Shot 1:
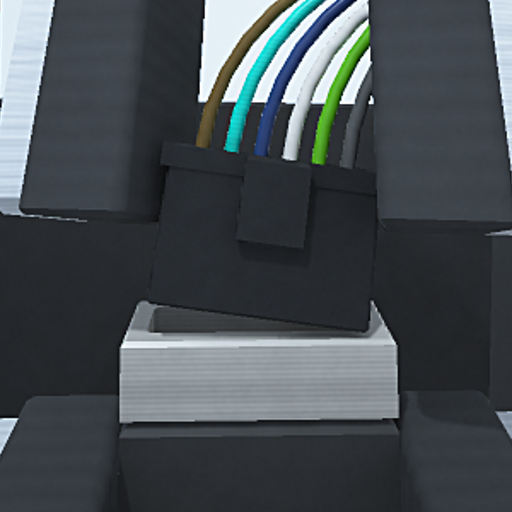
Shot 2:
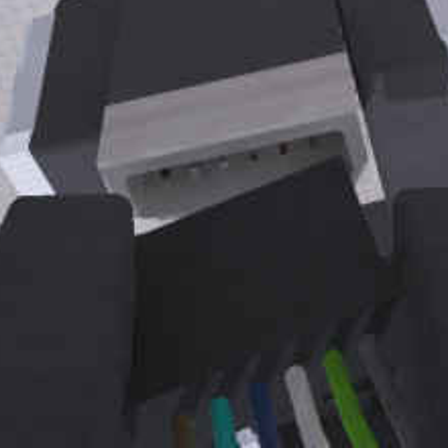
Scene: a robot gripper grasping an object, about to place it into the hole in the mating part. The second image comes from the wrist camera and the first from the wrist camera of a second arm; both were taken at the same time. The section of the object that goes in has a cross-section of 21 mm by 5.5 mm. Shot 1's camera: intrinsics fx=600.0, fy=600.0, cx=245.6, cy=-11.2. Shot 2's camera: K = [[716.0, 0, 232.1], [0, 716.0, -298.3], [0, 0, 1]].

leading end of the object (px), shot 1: [256, 310]
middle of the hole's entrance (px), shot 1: [257, 318]
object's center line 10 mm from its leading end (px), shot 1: [269, 202]
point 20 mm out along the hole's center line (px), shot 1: [255, 116]
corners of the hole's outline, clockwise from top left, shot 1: [154, 307], [357, 304], [369, 330], [146, 333]
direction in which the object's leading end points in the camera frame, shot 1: [-0.14, 0.96, -0.22]
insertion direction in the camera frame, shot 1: [0.00, 0.99, -0.11]
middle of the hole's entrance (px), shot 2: [239, 175]
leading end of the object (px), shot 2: [245, 215]
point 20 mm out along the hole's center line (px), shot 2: [251, 446]
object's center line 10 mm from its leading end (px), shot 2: [265, 322]
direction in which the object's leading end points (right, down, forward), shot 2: [-0.14, -0.17, 0.98]
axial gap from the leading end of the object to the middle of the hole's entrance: 1.9 mm
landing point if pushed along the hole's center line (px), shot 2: [244, 196]
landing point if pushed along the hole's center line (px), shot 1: [256, 330]

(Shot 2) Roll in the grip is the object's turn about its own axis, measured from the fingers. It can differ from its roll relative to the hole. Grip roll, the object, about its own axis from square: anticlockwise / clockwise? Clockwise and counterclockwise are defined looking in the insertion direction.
anticlockwise

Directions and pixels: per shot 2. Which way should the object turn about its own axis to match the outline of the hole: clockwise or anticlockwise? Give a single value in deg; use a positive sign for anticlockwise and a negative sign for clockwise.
-2

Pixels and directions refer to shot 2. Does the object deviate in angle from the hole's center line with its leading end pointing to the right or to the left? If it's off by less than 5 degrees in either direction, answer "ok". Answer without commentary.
left

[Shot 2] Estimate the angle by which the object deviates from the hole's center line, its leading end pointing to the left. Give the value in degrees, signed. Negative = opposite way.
7

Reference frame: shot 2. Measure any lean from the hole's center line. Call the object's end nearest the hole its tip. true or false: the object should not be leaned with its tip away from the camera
true

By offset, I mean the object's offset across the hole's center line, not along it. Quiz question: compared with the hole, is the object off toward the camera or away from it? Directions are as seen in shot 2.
Away from it
